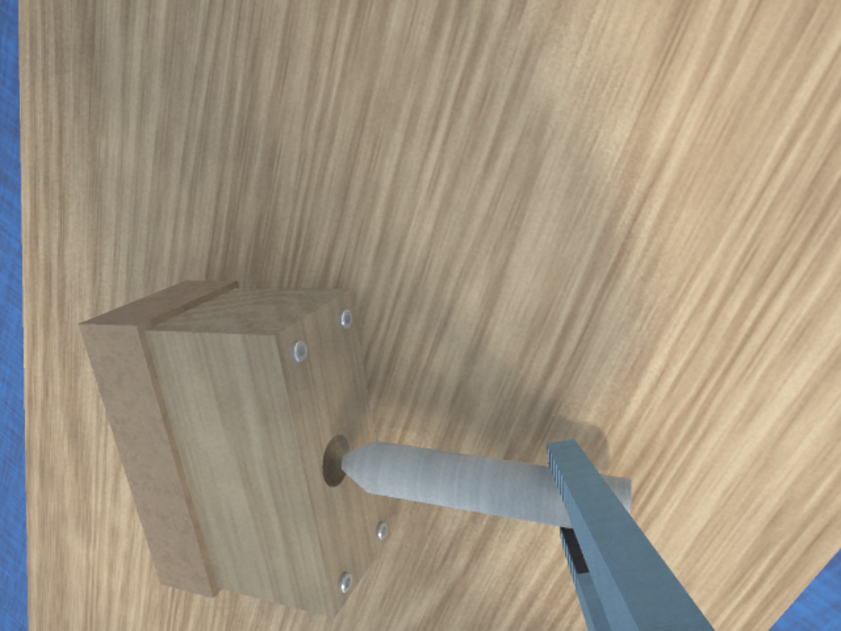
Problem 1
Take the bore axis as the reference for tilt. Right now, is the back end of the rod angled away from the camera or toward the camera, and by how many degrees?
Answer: Away from the camera, 8 degrees
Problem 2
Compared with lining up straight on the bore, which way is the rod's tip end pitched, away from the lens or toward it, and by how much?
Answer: Toward the lens, 8°
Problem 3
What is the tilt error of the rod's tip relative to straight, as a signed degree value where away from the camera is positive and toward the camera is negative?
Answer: -8°
